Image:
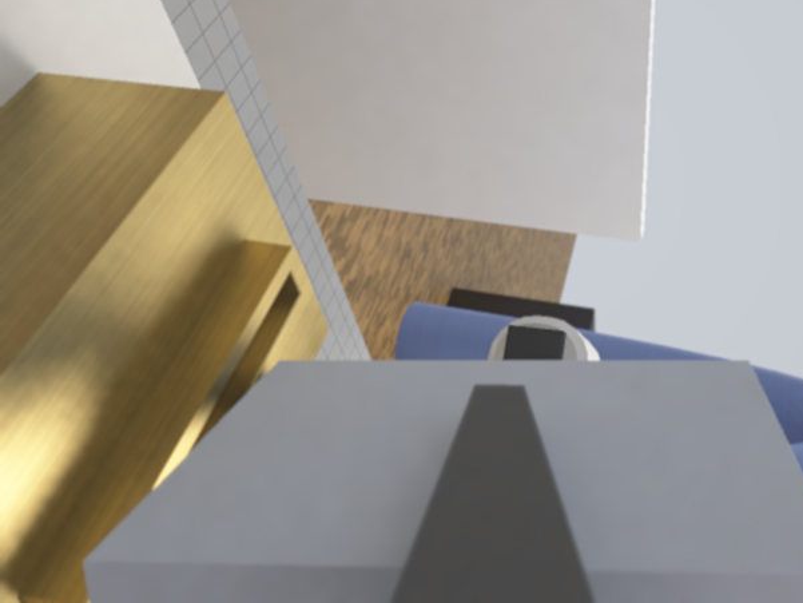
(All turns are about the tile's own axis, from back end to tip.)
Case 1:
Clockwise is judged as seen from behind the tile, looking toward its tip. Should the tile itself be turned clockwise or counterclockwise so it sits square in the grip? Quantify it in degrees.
counterclockwise, 10°
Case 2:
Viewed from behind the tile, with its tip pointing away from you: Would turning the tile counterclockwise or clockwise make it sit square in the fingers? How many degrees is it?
counterclockwise, 10°
